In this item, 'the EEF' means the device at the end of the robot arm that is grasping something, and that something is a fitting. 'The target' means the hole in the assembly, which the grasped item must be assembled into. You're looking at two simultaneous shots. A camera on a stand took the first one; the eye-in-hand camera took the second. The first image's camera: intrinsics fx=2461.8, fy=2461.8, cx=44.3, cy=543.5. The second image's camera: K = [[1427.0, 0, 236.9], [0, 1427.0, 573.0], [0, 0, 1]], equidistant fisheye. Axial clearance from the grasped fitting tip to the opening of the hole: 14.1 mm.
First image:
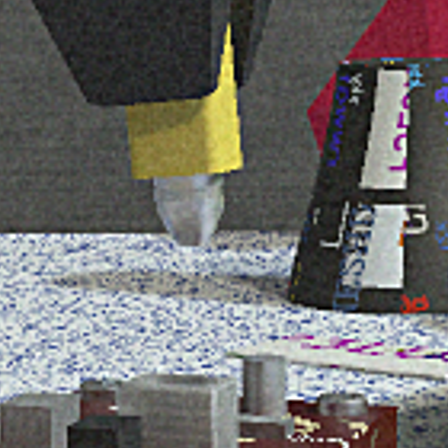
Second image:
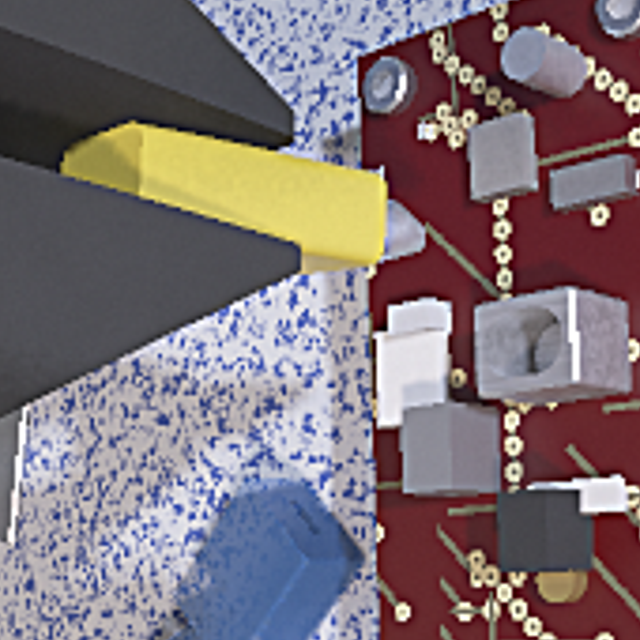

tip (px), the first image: (193, 244)
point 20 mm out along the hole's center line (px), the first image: (177, 198)

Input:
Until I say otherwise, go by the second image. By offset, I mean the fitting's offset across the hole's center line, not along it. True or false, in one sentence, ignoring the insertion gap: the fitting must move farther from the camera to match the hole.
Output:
False, it must not move farther from the camera.

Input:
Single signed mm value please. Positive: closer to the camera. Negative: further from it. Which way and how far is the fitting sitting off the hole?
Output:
-3.1
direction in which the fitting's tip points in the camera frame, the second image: [0.80, -0.01, 0.59]
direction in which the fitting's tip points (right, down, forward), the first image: [0.11, 0.97, 0.20]
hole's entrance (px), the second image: (522, 342)
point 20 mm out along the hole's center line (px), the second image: (373, 313)
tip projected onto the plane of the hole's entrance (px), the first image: (194, 369)

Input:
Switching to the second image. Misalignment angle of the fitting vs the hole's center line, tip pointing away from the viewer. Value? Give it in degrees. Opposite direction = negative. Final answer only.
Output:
-5

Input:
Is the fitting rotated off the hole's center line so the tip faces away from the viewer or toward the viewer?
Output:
toward
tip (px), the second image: (411, 239)

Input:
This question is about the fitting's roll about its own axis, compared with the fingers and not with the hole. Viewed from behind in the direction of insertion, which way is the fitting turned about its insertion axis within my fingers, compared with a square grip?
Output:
Clockwise

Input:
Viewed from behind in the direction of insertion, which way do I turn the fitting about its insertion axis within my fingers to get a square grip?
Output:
Anticlockwise

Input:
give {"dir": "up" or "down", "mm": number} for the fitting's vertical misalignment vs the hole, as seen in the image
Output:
{"dir": "up", "mm": 6.7}

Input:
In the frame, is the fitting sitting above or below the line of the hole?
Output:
Above
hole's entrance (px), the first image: (178, 380)

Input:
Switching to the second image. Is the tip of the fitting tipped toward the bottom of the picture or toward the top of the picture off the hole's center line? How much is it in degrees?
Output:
up, 2°

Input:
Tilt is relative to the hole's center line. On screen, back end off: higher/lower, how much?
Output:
Lower, 2°

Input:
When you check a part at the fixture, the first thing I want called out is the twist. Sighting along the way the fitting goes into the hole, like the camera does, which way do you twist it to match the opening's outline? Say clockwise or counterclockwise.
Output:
counterclockwise

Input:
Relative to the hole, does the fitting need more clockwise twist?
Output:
No.
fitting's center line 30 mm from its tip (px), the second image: (105, 184)
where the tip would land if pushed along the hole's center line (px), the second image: (512, 265)
